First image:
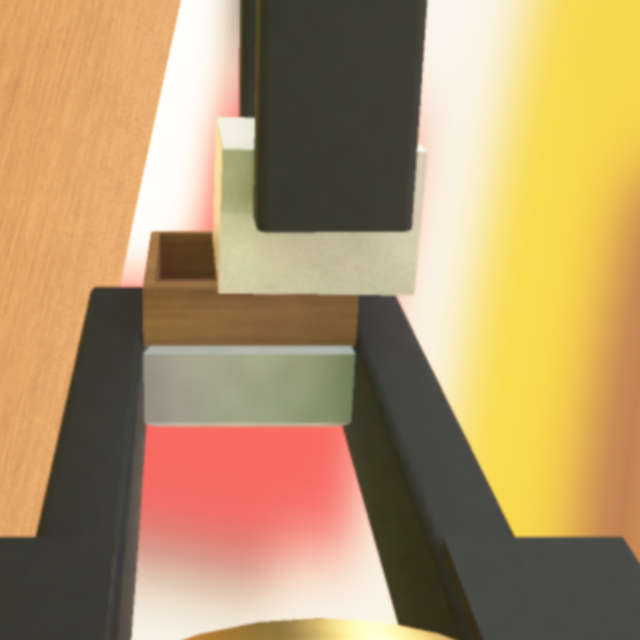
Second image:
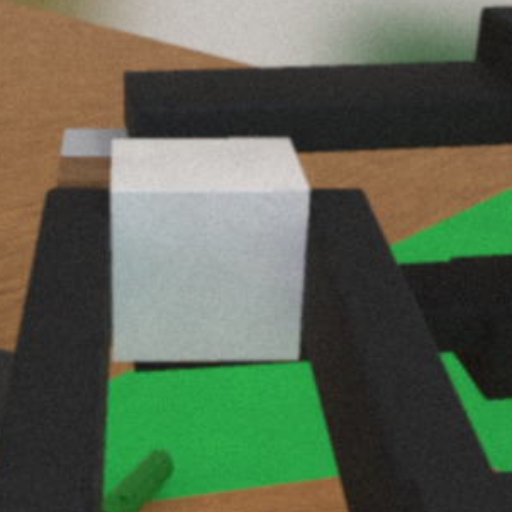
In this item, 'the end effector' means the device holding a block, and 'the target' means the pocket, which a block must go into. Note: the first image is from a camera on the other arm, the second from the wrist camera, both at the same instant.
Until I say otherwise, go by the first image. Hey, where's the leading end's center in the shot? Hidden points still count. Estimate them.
(304, 265)
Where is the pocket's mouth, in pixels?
(244, 255)
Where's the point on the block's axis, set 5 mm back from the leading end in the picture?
(306, 239)
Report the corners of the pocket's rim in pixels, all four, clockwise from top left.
(159, 232), (319, 232), (345, 282), (154, 282)
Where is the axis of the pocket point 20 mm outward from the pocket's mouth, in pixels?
(246, 152)
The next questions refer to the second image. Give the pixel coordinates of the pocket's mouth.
(155, 266)
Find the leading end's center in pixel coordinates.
(199, 218)
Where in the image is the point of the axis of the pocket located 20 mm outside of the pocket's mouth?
(157, 319)
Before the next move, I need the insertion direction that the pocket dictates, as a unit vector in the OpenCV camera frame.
[-0.02, -0.40, 0.92]
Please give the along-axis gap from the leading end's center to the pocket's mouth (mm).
0.5
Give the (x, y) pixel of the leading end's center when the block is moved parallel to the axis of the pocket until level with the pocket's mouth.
(198, 217)
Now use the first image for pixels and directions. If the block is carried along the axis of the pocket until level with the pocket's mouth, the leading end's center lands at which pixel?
(304, 267)
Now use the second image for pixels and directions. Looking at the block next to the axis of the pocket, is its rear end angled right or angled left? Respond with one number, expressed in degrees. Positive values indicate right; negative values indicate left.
1
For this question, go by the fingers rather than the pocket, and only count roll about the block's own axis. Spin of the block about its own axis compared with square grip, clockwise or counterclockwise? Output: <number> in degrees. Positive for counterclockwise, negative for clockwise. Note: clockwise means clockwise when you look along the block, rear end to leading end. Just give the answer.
0
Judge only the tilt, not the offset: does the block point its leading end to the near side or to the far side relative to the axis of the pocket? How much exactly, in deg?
1 deg to the far side
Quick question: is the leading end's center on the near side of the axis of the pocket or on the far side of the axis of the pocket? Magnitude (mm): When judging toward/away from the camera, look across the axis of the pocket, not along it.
9.9 mm to the near side
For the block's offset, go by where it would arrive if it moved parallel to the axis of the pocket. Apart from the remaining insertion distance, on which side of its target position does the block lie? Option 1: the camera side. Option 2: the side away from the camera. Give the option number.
1
